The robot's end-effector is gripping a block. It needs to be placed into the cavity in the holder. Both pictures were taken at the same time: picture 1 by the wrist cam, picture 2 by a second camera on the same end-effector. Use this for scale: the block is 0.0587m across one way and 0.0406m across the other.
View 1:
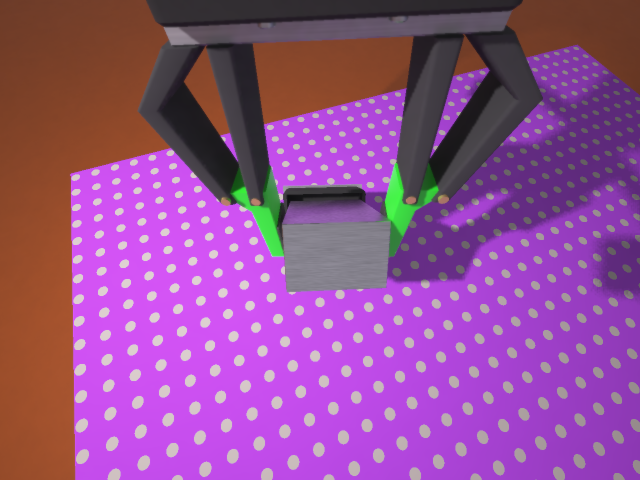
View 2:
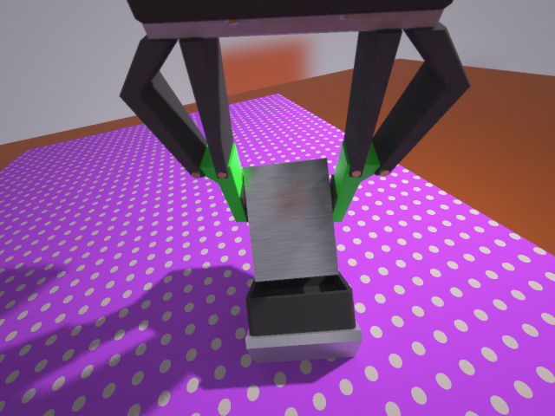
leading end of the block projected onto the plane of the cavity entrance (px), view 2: (296, 280)
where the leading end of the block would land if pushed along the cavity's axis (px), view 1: (325, 221)
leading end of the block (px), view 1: (325, 223)
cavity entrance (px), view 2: (296, 280)
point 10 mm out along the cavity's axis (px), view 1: (325, 223)
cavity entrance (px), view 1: (325, 220)
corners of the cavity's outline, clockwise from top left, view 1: (286, 194), (362, 192), (360, 244), (289, 247)
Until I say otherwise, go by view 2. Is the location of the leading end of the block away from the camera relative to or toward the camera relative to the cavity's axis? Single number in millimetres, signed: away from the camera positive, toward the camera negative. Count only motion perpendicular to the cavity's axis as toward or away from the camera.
+0.4
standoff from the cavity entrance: 9.0 mm
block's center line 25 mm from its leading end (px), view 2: (292, 238)
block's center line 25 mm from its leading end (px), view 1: (328, 231)
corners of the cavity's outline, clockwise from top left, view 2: (259, 274), (332, 267), (347, 289), (249, 298)
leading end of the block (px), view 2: (295, 269)
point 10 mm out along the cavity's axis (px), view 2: (295, 268)
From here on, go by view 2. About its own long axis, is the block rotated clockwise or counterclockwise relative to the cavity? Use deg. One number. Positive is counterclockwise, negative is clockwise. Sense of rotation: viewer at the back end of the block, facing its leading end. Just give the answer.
0
